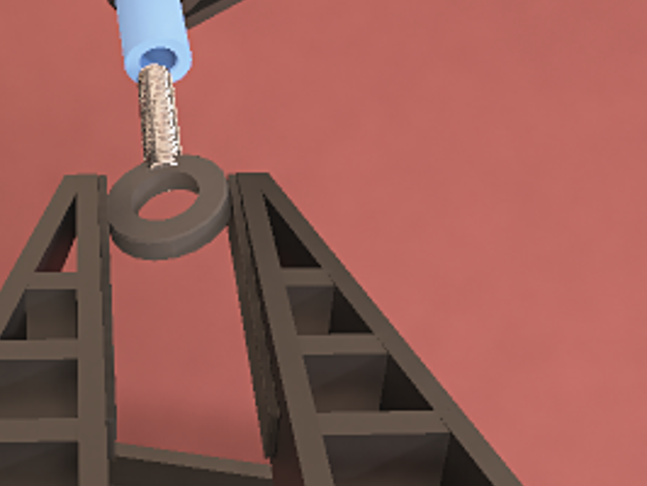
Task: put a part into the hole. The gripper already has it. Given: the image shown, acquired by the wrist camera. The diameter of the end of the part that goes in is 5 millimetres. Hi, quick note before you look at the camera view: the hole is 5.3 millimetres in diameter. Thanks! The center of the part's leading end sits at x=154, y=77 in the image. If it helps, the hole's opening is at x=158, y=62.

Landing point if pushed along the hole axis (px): x=151, y=58
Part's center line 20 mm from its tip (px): x=164, y=168
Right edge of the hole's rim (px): x=176, y=59
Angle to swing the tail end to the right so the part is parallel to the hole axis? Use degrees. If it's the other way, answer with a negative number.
2
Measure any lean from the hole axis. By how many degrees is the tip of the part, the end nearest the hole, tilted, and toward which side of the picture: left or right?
2° to the right
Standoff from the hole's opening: 4.0 mm
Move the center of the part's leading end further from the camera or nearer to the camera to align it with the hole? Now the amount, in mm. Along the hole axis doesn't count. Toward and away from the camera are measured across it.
1.1 mm further
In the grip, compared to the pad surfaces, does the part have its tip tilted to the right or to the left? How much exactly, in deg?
0 deg
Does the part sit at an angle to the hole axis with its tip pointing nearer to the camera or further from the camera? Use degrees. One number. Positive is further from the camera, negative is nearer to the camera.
11
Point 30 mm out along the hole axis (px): x=187, y=230
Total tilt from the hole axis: 11 deg
